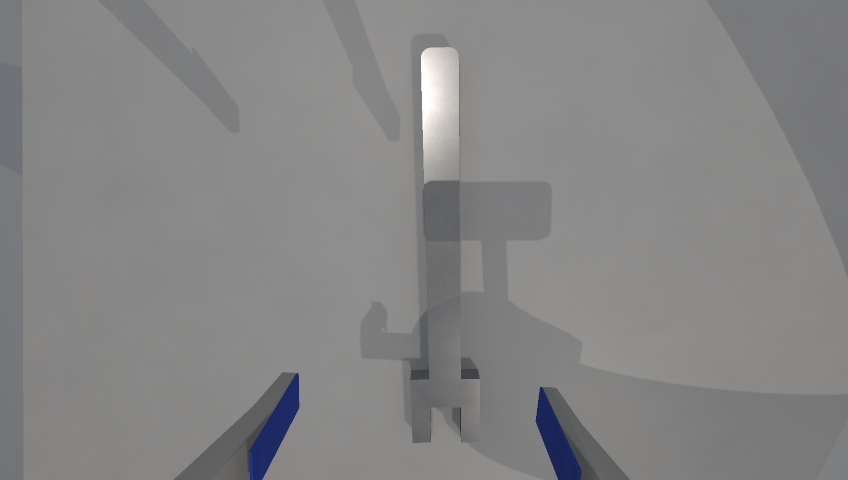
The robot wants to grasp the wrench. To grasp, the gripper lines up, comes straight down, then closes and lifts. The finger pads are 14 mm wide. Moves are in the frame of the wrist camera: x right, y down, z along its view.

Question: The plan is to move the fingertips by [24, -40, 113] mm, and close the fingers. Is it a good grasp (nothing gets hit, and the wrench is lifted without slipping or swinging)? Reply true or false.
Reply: true

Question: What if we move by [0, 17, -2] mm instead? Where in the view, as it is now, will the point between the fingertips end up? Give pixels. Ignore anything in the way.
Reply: [418, 448]

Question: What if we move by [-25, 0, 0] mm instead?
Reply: [347, 397]
